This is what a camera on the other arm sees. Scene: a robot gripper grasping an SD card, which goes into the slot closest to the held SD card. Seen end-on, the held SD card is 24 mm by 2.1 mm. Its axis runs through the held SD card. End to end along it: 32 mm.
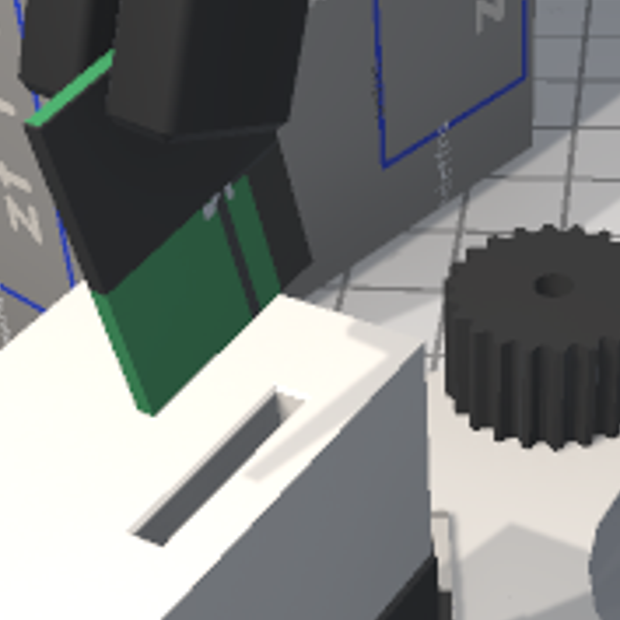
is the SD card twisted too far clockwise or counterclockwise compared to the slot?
clockwise
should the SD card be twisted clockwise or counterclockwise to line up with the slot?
counterclockwise
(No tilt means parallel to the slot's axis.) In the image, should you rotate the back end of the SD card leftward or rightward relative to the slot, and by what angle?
Rightward, 9°
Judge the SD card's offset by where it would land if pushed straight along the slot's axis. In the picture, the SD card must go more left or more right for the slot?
More left
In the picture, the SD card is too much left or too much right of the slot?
Too much right
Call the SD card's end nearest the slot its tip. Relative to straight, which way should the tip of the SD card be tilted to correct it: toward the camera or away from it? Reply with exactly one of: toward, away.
toward
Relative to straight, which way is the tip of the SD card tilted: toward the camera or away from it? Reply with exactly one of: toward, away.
away
